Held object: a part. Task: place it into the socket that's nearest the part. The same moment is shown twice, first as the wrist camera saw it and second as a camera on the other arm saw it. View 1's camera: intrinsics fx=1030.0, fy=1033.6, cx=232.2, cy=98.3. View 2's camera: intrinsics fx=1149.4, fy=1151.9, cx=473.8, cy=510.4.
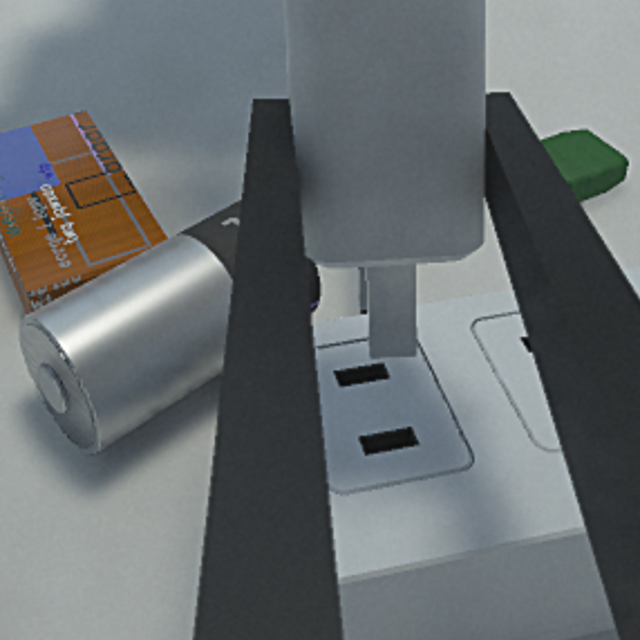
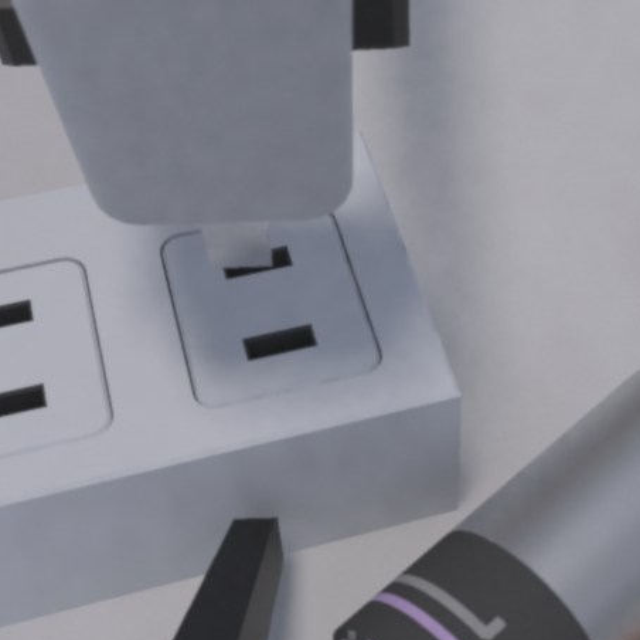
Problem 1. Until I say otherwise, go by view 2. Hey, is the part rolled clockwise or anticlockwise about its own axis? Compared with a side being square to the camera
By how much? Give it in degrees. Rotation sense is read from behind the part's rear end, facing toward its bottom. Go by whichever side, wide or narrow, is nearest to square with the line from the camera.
7 deg clockwise
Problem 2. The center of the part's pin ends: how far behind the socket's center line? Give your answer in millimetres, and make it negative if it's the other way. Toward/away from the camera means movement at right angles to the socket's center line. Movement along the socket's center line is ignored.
-0.1
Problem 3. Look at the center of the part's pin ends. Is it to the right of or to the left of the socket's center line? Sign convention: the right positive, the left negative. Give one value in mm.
-1.1
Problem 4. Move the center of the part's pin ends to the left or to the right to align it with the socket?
right
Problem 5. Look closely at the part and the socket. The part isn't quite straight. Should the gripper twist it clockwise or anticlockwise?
anticlockwise
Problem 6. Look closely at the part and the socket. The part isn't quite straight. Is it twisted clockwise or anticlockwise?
clockwise
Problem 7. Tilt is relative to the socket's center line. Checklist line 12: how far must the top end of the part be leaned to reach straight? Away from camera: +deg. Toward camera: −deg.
14°
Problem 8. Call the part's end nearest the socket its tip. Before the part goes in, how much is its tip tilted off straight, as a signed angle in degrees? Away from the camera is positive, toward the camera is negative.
+14°
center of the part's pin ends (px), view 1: (386, 330)
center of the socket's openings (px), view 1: (374, 406)
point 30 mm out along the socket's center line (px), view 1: (384, 252)
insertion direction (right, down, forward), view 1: [0.03, 0.84, 0.54]
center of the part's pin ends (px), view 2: (239, 208)
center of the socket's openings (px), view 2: (268, 301)
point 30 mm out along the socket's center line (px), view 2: (228, 94)
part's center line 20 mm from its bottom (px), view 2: (217, 89)
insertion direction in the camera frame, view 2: [-0.03, 0.50, 0.86]
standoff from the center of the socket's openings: 15.3 mm
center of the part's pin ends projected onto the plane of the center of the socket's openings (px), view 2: (259, 303)
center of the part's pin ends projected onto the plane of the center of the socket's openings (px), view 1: (381, 405)
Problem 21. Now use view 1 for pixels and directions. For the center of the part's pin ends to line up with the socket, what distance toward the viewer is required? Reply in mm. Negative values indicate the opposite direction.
0.4
